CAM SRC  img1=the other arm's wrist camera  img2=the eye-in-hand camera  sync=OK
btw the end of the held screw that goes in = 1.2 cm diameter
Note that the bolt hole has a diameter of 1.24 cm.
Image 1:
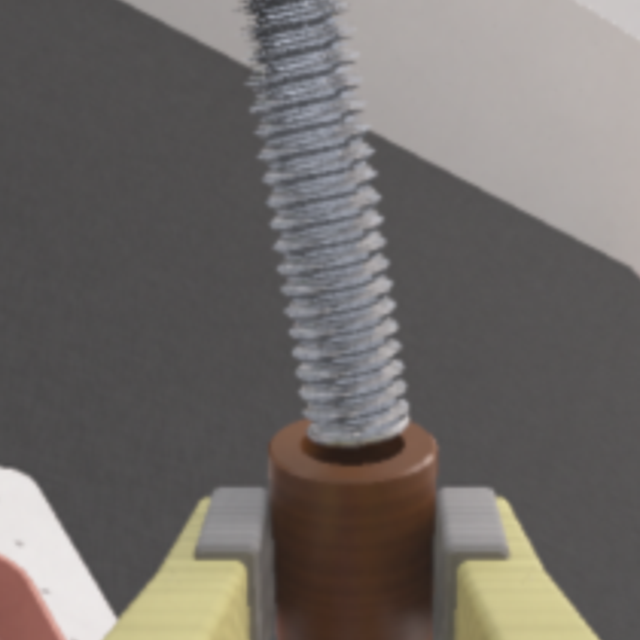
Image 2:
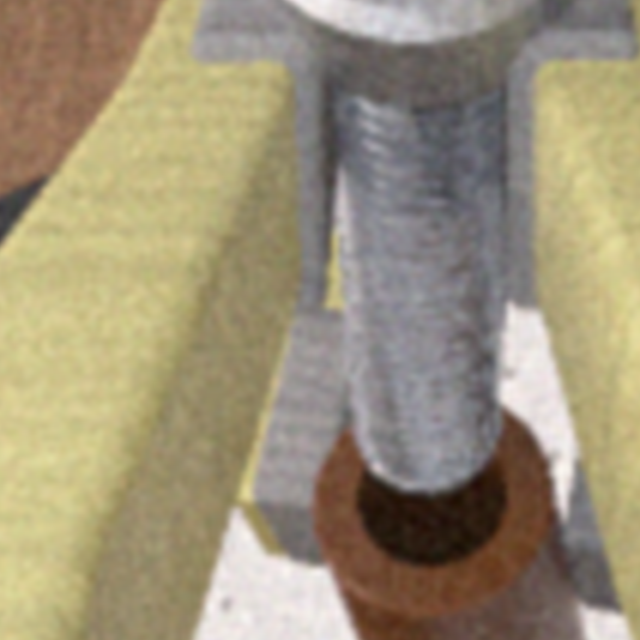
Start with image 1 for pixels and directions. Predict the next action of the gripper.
Swing the held screw's tail end 8 degrees right and 4 degrees to the near side, pivoting on its tip. Shift the held screw 0.0008 m left and 0.0043 m to the far side. Then guide it straight in.
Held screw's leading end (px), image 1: (359, 429)
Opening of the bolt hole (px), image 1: (352, 443)
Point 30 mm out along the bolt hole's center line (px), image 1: (349, 182)
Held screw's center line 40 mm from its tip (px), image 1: (299, 51)
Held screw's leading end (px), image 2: (427, 425)
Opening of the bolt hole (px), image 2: (432, 495)
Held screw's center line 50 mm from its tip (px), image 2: (420, 129)
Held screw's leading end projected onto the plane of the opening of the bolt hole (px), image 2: (433, 446)
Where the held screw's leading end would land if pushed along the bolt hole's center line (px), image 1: (359, 459)

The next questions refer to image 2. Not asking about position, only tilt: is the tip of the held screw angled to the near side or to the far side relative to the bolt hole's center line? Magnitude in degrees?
Far side, 7 degrees

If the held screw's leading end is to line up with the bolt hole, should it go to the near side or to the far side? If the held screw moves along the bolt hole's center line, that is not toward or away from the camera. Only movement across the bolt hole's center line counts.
Near side
